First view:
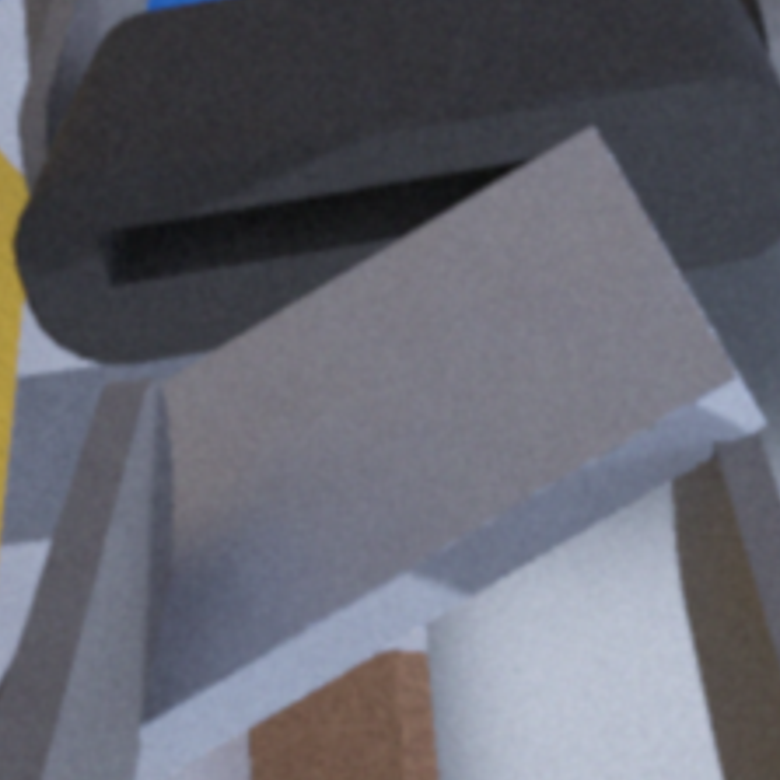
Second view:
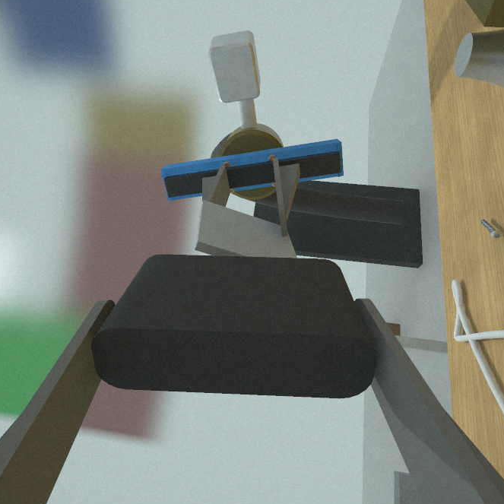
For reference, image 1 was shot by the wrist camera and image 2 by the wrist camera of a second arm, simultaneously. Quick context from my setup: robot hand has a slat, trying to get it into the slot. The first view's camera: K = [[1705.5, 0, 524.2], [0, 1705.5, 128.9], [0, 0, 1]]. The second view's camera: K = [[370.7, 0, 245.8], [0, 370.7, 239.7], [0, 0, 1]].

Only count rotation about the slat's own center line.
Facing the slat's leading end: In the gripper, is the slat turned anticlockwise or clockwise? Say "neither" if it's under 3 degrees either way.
clockwise

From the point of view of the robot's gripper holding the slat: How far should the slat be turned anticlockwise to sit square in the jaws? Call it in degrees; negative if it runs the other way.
-30

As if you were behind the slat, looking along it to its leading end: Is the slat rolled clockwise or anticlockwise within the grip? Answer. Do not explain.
anticlockwise
